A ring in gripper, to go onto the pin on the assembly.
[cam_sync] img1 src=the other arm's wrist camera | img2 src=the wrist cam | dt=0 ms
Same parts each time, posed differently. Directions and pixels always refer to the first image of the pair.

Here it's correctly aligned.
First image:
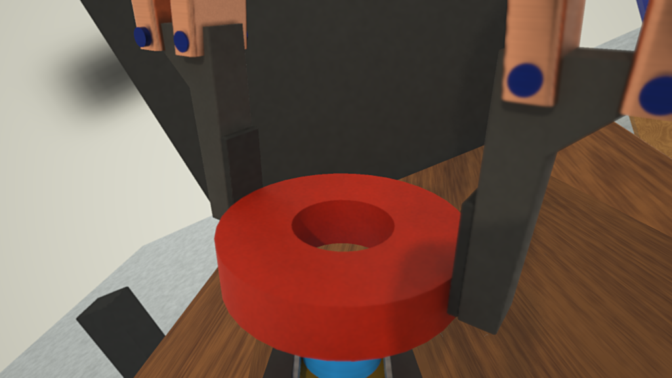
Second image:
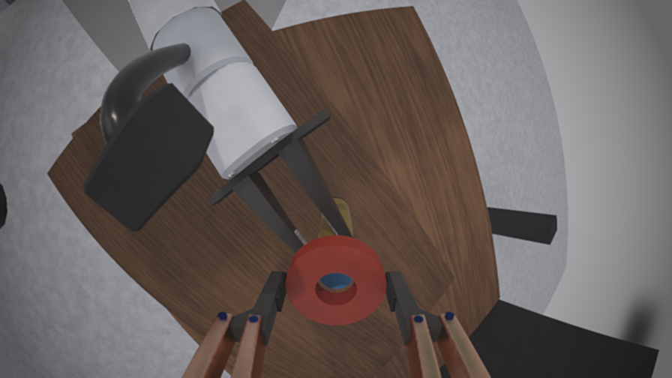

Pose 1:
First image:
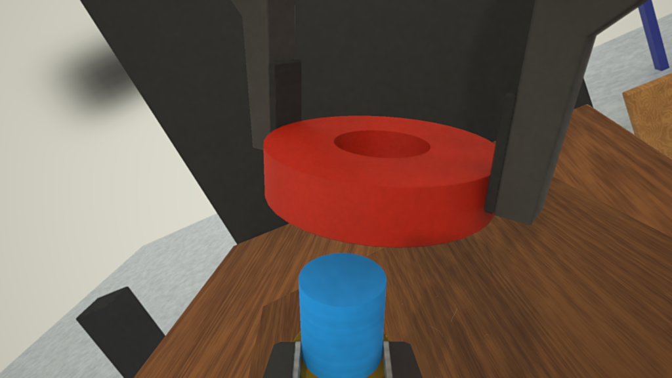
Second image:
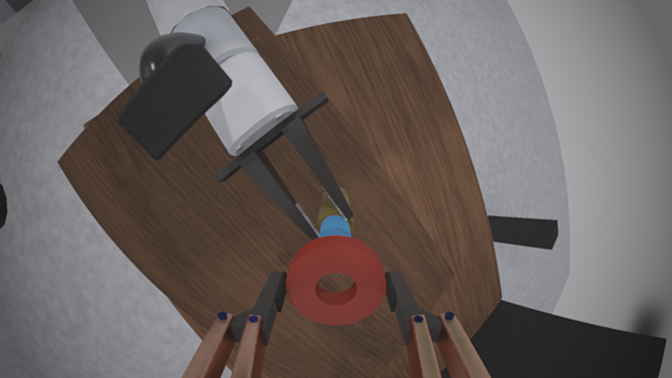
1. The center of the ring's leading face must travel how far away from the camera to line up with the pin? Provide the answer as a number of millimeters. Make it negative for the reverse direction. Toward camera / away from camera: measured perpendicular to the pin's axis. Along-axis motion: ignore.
-14.3
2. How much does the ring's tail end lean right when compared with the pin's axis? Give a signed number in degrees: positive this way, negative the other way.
1.8
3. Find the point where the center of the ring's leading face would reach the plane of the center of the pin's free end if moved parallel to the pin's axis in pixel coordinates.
(375, 246)

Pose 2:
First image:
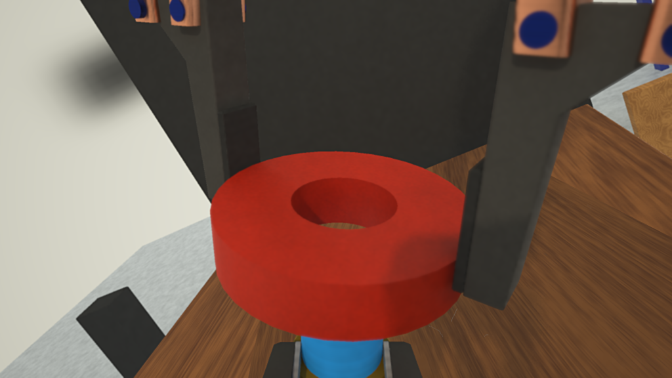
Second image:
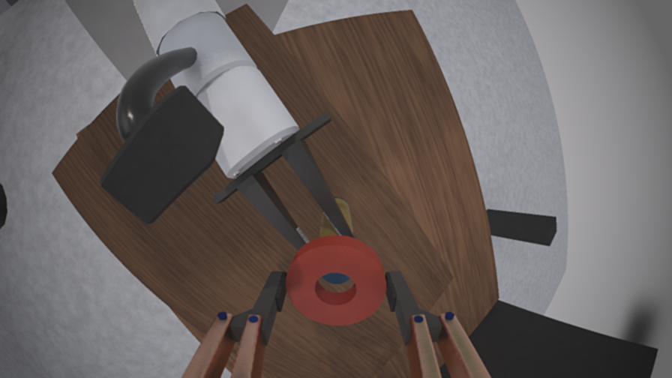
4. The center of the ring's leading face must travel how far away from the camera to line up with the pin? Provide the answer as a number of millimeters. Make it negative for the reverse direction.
0.6
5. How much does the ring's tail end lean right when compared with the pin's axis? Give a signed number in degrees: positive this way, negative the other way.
2.5
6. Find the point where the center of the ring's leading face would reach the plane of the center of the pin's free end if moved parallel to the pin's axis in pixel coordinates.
(341, 278)

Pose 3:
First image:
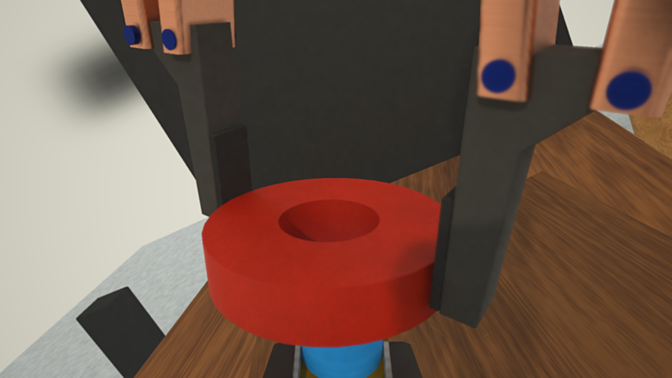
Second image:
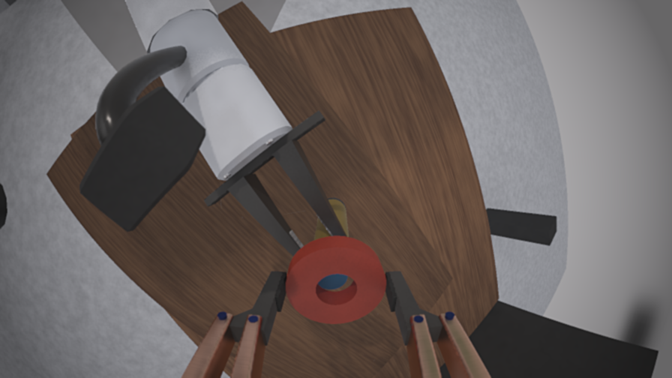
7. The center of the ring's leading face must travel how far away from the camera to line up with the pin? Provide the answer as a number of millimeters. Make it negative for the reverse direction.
-0.9
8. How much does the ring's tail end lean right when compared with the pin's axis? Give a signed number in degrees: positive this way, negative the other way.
-1.0
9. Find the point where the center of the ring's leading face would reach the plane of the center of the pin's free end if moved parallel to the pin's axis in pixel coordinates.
(330, 275)
